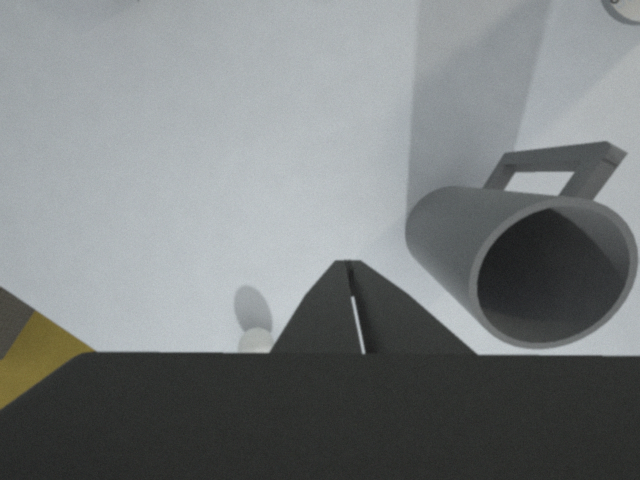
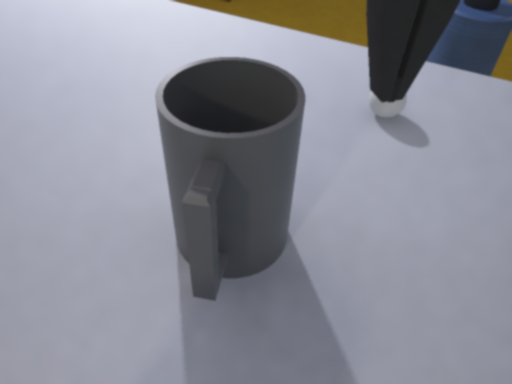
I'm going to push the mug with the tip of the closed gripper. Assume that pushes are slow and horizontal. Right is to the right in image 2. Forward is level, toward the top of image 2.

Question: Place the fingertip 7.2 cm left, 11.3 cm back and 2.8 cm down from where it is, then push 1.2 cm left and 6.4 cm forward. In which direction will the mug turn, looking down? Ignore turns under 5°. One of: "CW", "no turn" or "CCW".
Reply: no turn
